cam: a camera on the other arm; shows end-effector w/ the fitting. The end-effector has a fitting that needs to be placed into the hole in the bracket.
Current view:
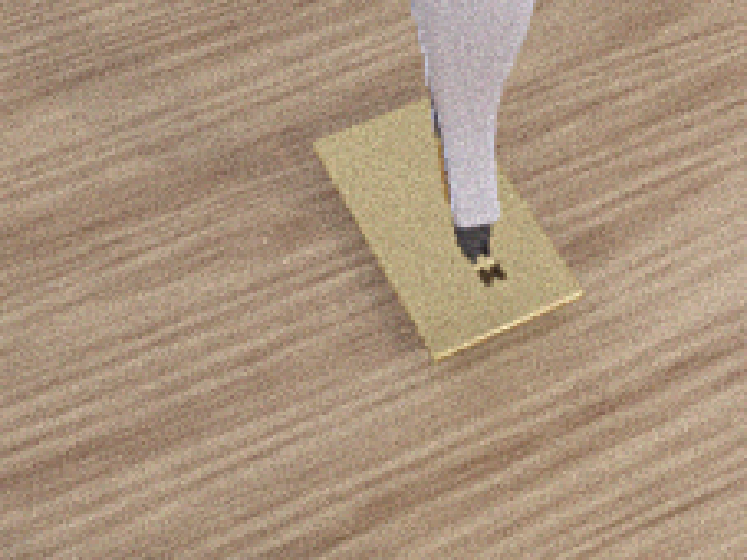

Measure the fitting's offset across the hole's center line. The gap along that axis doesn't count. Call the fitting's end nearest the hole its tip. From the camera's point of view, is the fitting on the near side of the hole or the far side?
The near side.

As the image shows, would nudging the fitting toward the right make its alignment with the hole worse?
No

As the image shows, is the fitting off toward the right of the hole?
No

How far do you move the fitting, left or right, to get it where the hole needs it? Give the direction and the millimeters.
2.5 mm right
